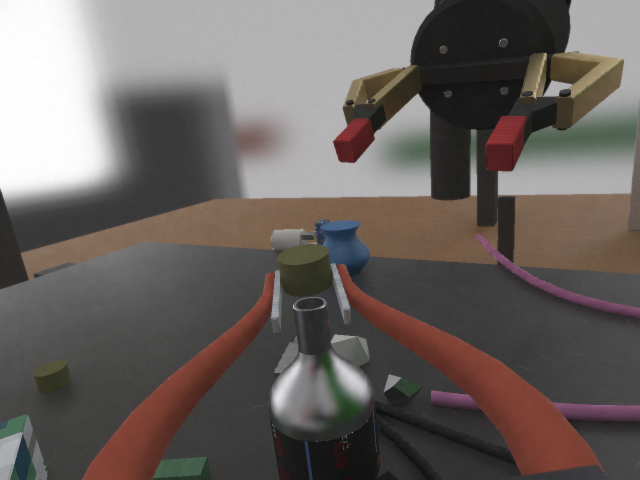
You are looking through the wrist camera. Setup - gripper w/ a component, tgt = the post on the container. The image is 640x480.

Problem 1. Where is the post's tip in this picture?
(309, 303)

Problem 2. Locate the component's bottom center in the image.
(307, 284)

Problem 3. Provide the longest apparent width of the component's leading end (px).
50 px

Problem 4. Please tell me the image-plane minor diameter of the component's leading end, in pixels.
22 px

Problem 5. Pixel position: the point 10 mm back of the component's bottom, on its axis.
(303, 259)

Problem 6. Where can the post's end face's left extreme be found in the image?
(292, 305)

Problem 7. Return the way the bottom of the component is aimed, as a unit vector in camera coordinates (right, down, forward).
[0.14, 0.93, 0.35]

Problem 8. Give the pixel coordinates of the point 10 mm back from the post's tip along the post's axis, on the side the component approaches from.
(306, 278)

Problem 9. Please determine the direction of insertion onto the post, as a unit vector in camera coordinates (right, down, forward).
[0.10, 0.96, 0.26]

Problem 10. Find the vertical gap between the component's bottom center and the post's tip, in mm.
9 mm

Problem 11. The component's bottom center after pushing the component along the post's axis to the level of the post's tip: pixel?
(310, 308)

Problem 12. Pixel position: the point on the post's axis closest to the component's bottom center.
(306, 280)

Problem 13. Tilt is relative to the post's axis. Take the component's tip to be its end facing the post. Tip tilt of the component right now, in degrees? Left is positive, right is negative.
-2°

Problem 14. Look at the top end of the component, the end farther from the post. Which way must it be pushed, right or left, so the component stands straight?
Right

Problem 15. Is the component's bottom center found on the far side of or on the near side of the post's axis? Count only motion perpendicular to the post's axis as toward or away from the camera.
near side

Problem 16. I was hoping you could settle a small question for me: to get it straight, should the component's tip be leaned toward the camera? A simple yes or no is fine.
Yes

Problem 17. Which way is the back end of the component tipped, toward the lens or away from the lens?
Toward the lens
